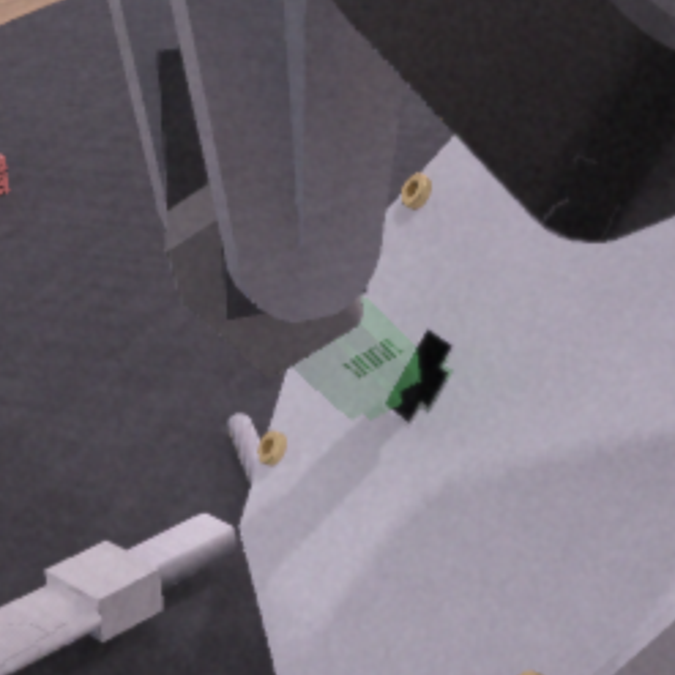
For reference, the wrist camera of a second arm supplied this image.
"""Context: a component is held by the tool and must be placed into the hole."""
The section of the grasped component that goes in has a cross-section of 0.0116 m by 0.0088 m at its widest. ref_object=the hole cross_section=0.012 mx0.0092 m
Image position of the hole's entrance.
(418, 375)

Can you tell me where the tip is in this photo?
(384, 384)

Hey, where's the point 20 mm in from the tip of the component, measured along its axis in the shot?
(290, 297)

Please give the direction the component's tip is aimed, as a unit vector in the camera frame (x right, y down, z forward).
[0.57, 0.56, 0.60]

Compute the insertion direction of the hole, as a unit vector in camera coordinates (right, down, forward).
[0.71, 0.35, 0.62]

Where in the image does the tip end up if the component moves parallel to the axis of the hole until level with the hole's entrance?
(404, 393)

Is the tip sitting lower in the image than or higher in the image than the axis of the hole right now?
Lower

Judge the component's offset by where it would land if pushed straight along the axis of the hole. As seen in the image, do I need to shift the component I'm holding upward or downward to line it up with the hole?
upward

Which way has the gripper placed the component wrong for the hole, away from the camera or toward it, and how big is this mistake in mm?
Away from the camera, 1.2 mm.

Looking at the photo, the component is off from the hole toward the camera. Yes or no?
No

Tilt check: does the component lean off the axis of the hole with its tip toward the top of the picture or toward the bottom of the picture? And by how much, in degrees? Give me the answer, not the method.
15 deg down

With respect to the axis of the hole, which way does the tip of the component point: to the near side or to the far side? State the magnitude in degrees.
1 deg to the far side

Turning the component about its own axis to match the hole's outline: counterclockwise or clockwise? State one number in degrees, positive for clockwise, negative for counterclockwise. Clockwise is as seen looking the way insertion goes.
-30

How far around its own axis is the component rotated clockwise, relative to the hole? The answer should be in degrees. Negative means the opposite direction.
30

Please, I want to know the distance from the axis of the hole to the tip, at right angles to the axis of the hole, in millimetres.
3.2
